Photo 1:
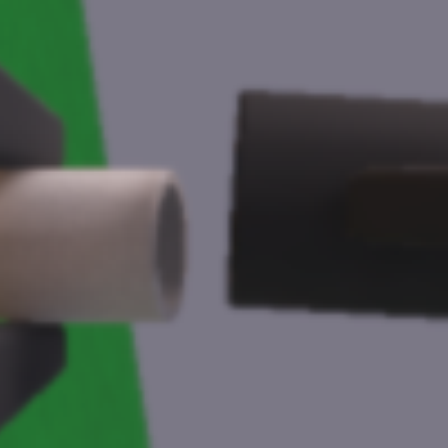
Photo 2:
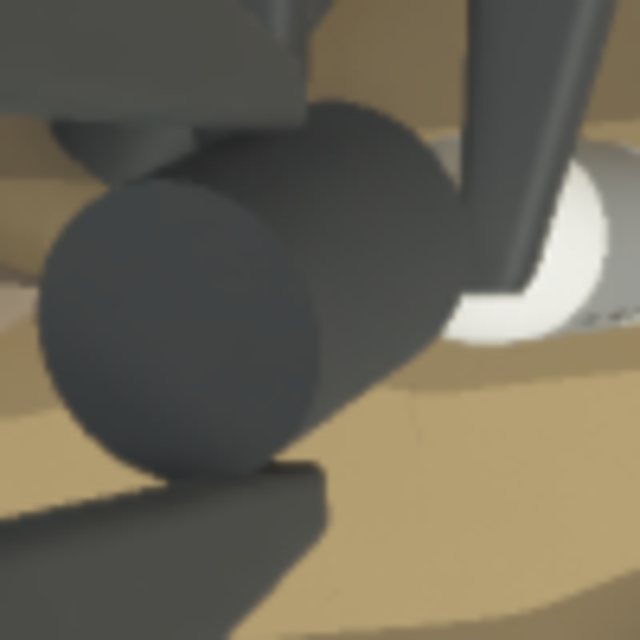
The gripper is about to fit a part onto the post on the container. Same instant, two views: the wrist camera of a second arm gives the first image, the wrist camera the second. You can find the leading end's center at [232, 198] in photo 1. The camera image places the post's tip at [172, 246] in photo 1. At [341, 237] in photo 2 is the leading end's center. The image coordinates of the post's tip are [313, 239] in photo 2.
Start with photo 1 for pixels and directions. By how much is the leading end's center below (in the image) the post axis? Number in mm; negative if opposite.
-3.7
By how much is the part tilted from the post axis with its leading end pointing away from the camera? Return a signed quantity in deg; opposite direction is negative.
-13
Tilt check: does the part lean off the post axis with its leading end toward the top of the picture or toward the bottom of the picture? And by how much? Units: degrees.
up, 3°
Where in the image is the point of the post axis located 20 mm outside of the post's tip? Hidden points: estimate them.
[428, 246]
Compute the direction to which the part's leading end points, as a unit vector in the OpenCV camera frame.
[-1.00, -0.06, 0.00]
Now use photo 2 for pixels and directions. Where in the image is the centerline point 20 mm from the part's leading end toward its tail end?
[195, 323]
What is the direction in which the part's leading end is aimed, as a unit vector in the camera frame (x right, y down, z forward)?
[0.36, -0.26, 0.89]
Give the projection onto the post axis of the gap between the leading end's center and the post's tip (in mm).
4.9 mm
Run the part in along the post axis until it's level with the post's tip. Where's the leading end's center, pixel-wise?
[369, 236]
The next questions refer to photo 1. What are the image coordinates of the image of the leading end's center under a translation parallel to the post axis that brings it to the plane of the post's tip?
[171, 198]
